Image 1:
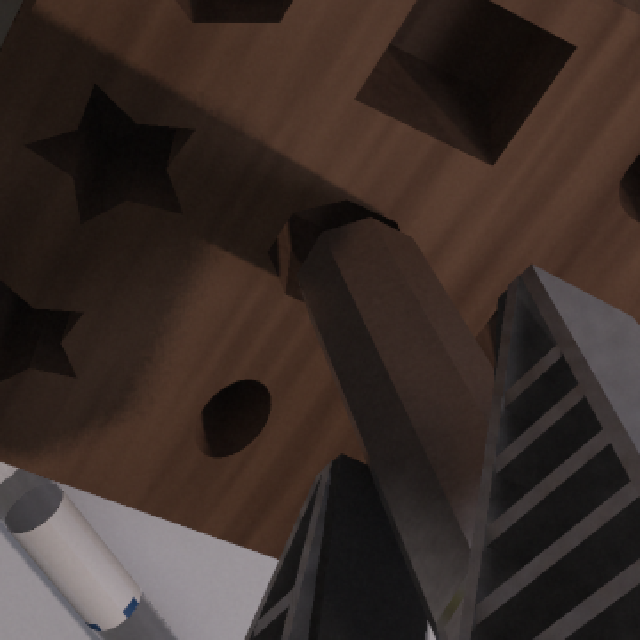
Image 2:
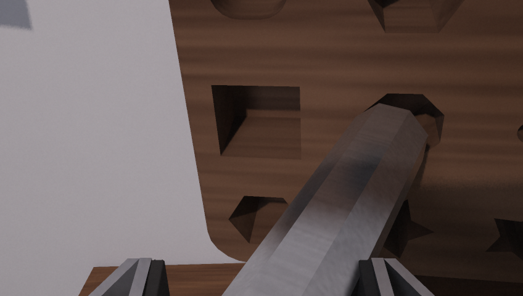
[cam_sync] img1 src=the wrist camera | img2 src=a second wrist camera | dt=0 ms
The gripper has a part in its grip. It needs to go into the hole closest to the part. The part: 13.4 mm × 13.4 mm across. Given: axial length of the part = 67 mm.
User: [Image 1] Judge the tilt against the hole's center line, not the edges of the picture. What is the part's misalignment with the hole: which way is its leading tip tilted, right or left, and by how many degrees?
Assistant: Left, 12 degrees
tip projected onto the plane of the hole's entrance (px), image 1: [361, 248]
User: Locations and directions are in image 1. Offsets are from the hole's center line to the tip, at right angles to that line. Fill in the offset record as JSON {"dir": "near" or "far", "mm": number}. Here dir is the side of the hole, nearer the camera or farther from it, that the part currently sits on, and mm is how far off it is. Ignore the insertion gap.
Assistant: {"dir": "near", "mm": 1.7}
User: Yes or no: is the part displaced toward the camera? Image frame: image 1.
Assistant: Yes
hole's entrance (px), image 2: [401, 128]
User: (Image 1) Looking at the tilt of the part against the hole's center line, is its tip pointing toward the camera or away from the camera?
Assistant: away
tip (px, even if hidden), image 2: [389, 137]
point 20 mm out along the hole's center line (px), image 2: [408, 196]
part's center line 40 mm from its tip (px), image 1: [446, 448]
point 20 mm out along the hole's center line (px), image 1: [333, 373]
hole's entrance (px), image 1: [340, 258]
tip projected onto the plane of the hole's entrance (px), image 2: [388, 121]
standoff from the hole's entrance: 5.4 mm
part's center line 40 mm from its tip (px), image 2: [301, 284]
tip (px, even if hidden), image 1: [360, 276]
